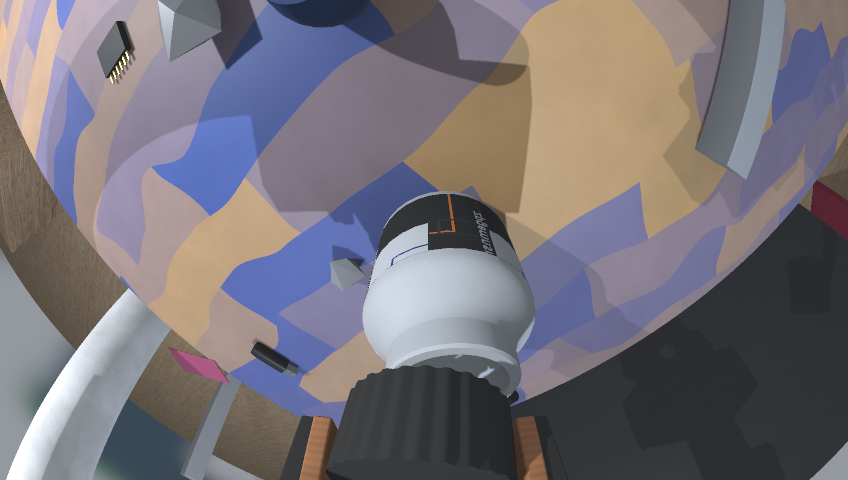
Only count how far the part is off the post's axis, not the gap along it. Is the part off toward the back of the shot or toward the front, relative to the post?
Toward the back
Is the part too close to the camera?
No.
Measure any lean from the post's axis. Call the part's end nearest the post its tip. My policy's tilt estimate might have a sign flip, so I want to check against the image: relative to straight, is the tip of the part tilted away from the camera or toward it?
The tip is tilted away from the camera.
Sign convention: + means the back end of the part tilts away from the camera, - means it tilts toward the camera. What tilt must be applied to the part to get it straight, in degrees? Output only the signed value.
+5
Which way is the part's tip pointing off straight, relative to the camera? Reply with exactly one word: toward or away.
away
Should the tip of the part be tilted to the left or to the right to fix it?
The tip should be tilted to the left.
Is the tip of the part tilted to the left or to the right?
The tip is tilted to the right.
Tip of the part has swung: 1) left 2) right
2
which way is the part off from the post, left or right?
left
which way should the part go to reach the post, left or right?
right
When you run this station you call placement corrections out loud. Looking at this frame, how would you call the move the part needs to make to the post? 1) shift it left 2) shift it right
2
